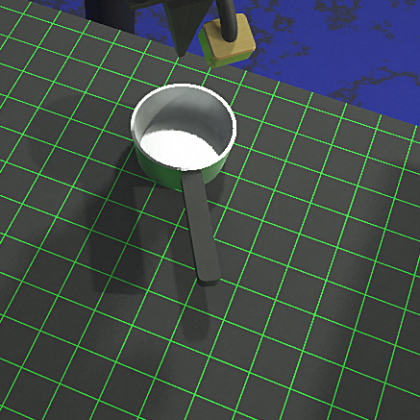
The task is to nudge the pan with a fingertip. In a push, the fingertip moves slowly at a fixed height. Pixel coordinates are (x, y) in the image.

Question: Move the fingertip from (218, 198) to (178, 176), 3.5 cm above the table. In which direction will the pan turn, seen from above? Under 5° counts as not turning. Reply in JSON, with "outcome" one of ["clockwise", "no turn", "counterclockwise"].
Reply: {"outcome": "clockwise"}
